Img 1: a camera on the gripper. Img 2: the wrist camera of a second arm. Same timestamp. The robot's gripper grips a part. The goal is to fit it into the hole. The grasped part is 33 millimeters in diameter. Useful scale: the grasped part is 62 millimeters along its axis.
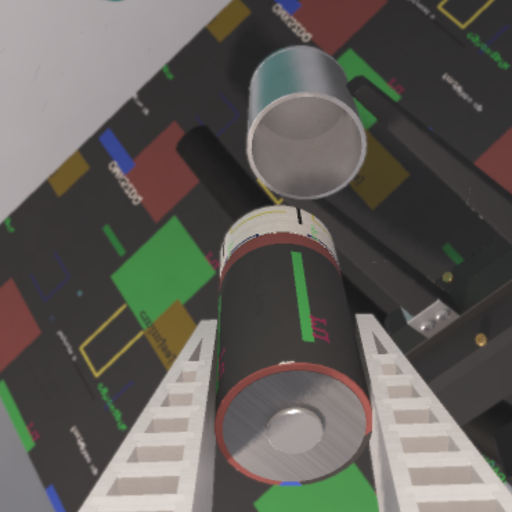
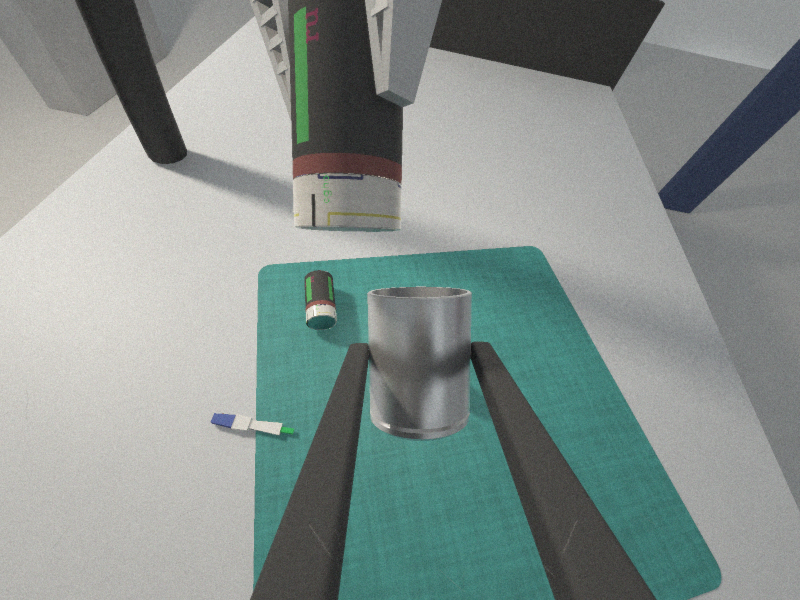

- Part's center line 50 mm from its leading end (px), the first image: (290, 387)
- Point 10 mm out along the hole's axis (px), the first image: (308, 162)
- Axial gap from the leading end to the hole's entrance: 0.0211 m
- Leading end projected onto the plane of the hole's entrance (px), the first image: (276, 215)
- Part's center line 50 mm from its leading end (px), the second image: (348, 56)
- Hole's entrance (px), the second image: (419, 291)
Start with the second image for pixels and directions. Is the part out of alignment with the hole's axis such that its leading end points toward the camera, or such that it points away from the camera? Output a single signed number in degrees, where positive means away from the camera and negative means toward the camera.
+1
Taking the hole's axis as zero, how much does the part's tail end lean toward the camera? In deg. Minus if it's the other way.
+1
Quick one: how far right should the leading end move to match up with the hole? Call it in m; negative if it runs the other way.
+0.0233
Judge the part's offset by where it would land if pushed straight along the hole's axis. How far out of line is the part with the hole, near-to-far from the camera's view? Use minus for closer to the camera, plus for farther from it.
-10.6 mm
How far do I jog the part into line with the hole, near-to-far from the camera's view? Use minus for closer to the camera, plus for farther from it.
+10.6 mm
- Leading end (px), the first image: (277, 254)
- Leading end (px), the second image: (348, 229)
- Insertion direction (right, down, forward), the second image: [0.01, 0.99, 0.13]
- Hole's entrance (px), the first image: (306, 147)
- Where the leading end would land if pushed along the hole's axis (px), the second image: (350, 295)
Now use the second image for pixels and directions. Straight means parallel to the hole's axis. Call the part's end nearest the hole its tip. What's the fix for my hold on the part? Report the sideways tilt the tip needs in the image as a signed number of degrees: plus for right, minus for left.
2°
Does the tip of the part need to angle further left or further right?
Further right
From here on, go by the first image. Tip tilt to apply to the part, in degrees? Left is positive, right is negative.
-2°
